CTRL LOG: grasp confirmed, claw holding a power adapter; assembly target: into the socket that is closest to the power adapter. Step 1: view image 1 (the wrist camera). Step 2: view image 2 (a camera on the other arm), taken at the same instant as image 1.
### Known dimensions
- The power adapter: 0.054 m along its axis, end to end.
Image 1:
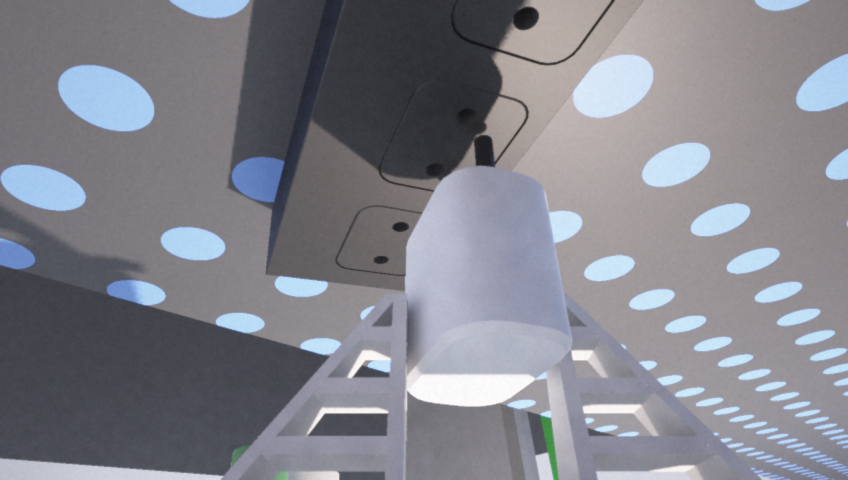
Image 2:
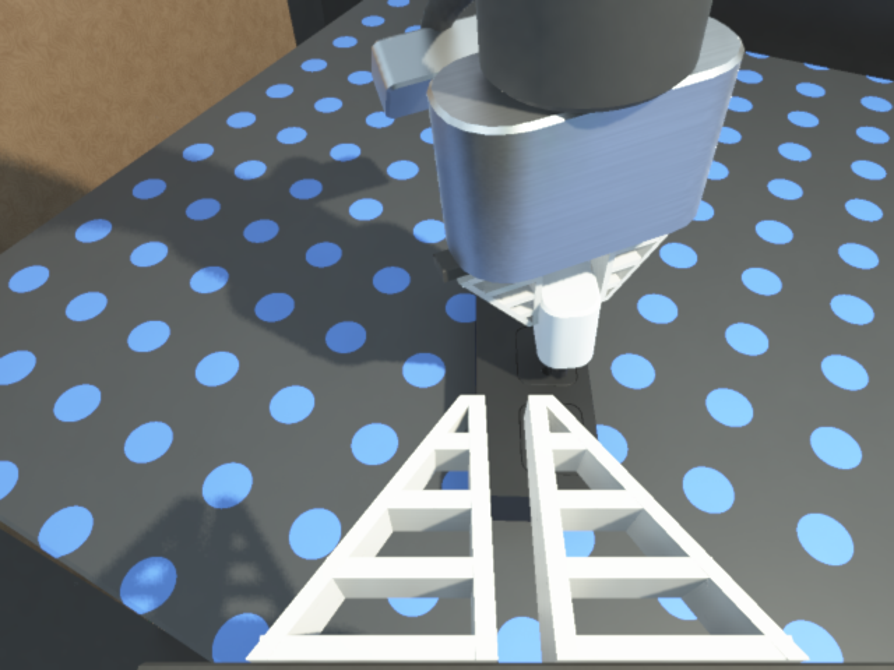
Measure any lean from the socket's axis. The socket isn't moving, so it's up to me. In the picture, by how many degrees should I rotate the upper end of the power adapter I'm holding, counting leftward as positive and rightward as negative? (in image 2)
-5°
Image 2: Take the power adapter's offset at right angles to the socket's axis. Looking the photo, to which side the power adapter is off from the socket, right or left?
Right
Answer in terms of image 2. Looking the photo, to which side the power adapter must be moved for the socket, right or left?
Left
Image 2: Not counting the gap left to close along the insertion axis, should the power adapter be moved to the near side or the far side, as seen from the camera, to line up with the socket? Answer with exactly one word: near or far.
far
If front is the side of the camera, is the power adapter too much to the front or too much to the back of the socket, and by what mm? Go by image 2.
Too much to the front, 2.0 mm.
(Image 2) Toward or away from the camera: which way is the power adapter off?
Toward the camera
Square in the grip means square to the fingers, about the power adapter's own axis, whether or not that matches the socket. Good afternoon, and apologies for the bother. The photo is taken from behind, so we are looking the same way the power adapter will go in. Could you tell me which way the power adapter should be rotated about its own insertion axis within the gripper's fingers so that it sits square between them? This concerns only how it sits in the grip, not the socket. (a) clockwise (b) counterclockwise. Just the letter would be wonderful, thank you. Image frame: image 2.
b
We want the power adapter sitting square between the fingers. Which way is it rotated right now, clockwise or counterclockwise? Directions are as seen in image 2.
Right now it's rotated clockwise, by 19°.
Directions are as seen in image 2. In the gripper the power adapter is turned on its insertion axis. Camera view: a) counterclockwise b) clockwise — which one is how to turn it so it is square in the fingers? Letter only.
a
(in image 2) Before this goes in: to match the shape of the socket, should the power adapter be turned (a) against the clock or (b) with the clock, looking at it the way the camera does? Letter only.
b
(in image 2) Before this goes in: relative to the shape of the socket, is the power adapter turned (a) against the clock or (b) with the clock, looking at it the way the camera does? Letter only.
a
